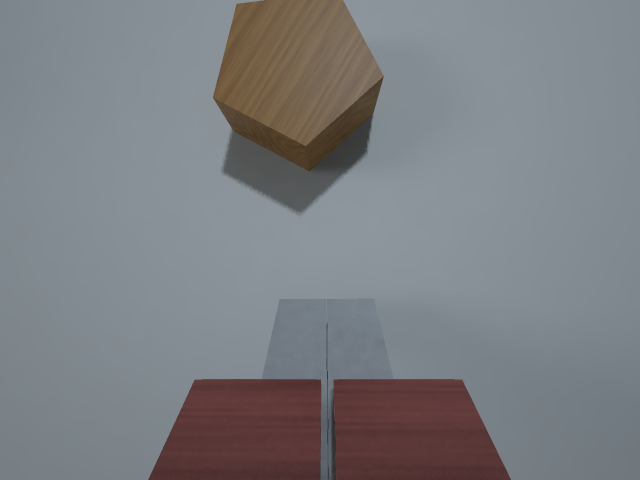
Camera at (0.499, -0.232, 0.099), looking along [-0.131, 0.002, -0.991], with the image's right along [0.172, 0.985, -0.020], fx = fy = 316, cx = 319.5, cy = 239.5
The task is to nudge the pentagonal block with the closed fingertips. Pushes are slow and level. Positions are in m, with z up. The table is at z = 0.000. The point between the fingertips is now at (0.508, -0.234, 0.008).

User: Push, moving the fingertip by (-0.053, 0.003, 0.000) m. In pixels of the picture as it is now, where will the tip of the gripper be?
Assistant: (305, 135)

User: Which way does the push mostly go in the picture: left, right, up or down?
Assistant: up

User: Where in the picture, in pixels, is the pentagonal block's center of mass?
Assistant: (298, 83)

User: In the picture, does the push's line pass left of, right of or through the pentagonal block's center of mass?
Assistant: Through it

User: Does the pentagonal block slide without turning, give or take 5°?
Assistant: Yes

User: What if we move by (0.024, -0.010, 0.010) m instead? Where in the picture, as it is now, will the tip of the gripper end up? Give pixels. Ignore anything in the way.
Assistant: (301, 424)
